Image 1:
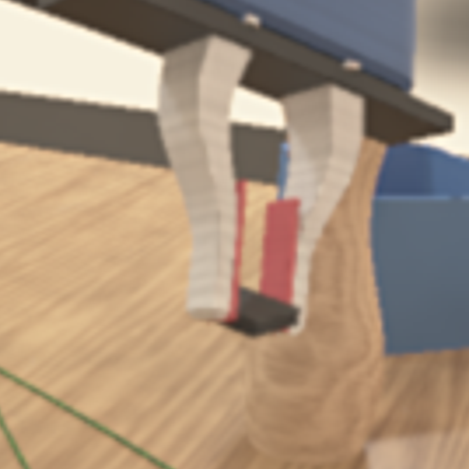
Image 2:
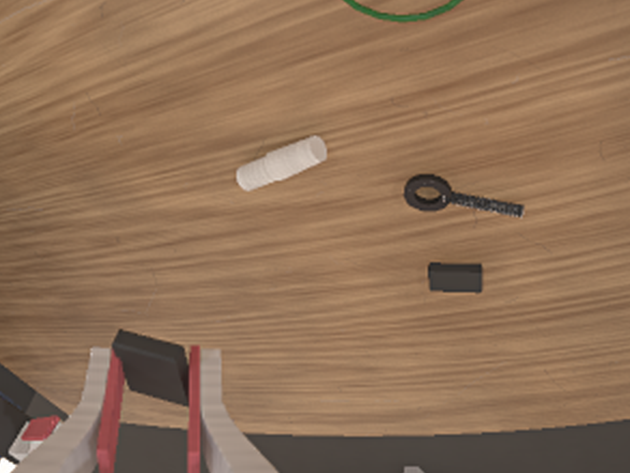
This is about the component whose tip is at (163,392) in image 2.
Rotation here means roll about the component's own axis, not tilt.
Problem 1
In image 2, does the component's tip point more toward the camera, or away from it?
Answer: Away

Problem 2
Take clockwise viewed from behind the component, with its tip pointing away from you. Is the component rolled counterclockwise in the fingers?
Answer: No

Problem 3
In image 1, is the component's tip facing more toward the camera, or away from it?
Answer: Toward

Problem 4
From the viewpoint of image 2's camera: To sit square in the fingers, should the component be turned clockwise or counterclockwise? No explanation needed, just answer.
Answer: Counterclockwise
